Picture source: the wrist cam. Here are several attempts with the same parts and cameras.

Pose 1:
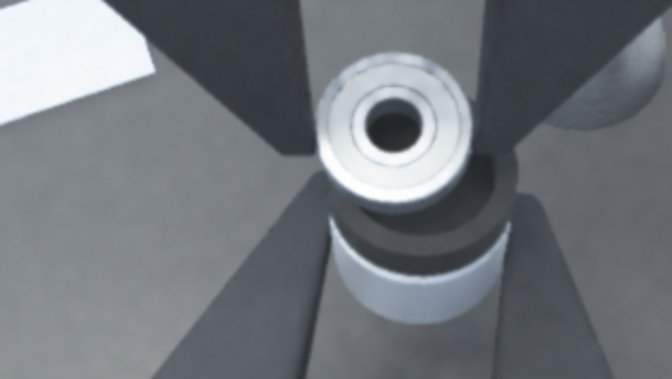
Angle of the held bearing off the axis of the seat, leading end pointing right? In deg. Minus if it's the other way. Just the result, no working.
0

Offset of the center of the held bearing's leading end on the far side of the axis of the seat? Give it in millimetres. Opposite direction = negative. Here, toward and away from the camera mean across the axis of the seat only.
0.1

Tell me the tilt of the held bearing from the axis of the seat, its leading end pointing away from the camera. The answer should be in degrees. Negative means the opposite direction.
13

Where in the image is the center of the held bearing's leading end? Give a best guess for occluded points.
x=394, y=139

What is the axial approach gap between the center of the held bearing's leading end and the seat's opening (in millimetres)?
6.4

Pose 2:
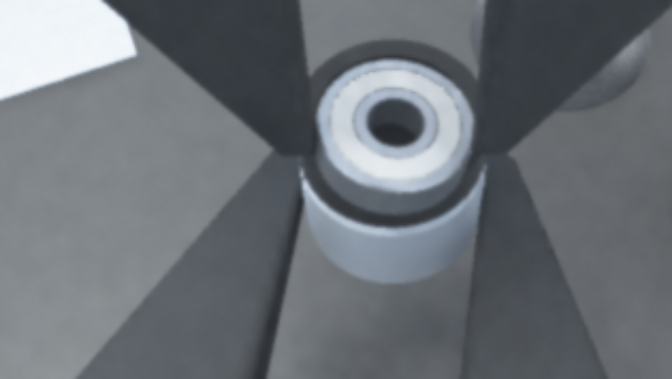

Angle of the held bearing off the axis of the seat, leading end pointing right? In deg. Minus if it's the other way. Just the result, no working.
-6

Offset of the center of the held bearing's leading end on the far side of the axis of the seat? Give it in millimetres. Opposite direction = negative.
-5.0

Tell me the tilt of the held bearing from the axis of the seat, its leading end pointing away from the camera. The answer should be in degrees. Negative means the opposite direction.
0

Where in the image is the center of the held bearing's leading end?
x=391, y=147

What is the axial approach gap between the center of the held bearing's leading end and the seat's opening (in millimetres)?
1.1

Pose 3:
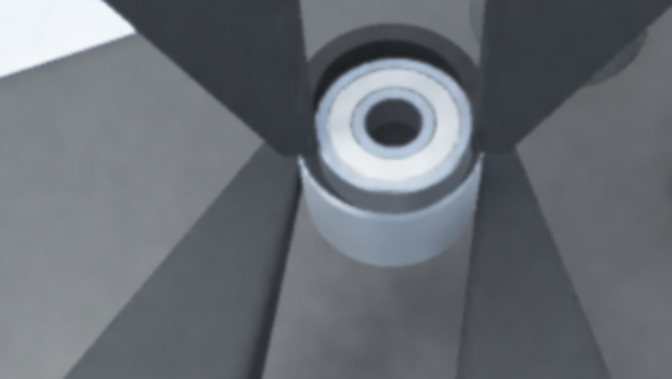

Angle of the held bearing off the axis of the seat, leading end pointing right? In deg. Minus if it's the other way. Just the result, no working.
1

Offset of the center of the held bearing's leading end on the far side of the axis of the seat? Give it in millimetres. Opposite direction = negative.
-6.4

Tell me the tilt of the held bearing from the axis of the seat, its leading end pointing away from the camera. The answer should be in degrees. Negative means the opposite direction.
-1

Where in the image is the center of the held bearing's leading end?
x=394, y=146

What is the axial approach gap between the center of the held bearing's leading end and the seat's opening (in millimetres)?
0.3

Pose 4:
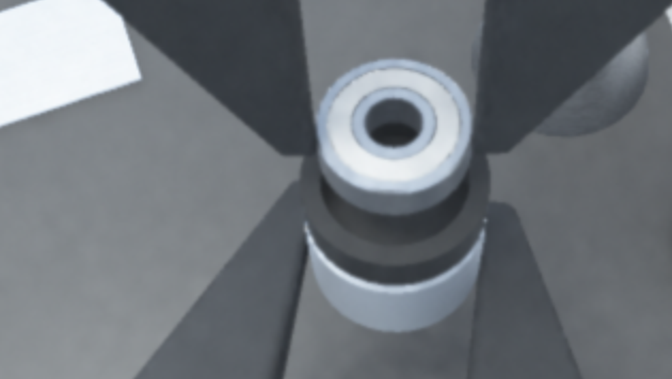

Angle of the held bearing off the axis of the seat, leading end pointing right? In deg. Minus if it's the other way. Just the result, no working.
0

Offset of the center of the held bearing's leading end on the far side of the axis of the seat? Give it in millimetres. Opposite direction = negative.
0.0

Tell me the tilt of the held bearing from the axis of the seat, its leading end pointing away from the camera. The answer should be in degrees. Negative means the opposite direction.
0

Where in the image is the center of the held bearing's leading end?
x=394, y=146

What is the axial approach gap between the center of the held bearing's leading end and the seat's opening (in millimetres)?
7.6

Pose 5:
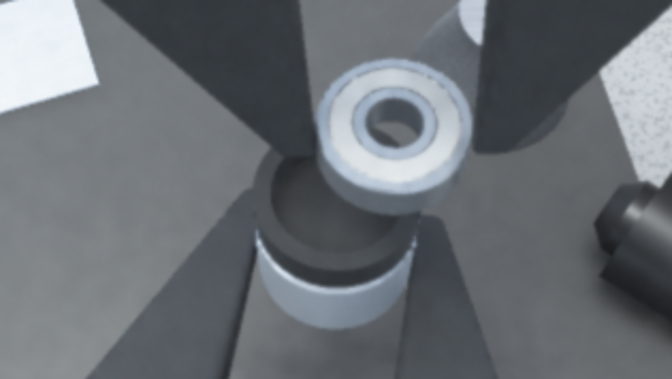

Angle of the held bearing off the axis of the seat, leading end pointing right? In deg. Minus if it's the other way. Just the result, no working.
0

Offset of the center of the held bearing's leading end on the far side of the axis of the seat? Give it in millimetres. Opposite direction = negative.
-5.6

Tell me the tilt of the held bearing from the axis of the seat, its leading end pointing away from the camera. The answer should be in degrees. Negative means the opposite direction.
0

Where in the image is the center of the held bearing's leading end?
x=391, y=146

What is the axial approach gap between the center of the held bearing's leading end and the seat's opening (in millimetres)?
23.0

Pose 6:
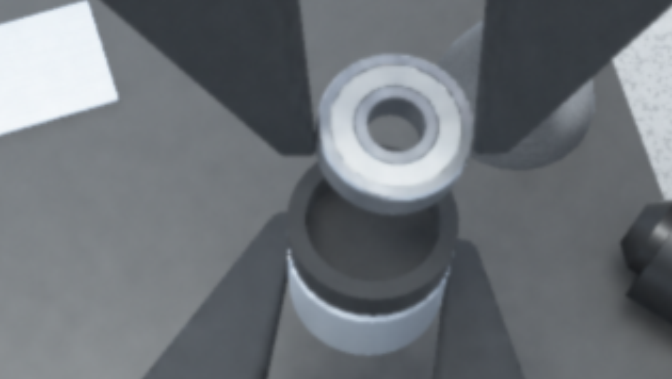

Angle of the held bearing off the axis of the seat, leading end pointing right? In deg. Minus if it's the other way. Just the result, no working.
-4

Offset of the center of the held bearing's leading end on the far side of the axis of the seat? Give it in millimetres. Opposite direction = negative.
-1.4

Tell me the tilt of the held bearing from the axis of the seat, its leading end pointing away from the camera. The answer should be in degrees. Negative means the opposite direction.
8

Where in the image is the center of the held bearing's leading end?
x=390, y=142

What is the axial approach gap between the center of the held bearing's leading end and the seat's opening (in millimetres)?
23.4

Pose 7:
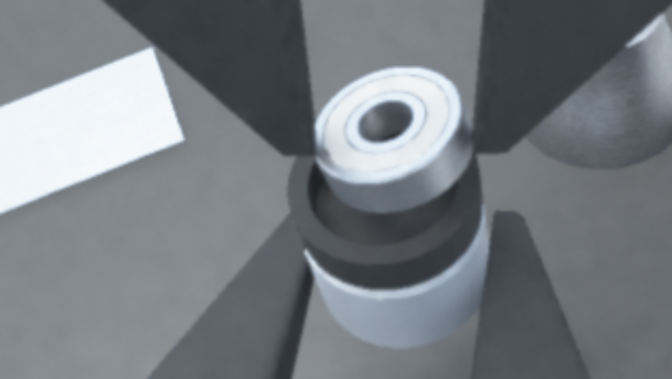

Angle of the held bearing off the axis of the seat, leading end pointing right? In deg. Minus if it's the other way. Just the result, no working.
7

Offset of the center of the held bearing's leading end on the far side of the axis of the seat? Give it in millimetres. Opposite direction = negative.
-0.5

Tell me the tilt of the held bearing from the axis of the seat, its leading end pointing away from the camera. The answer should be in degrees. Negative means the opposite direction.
-9

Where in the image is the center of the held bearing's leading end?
x=398, y=152

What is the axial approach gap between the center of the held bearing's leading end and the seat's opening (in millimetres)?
5.4

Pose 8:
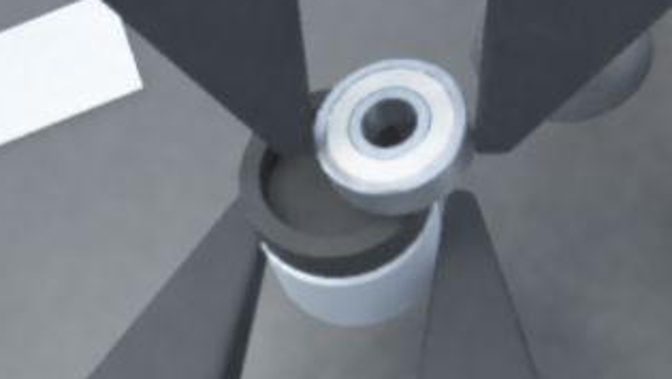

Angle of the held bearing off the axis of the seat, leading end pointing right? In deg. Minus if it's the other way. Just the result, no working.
7

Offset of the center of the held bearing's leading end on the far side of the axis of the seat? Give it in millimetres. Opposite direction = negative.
-1.7

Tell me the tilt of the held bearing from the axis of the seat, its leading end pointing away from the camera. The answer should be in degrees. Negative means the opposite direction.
-2

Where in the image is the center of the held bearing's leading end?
x=399, y=146

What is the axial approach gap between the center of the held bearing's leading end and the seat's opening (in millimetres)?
4.0
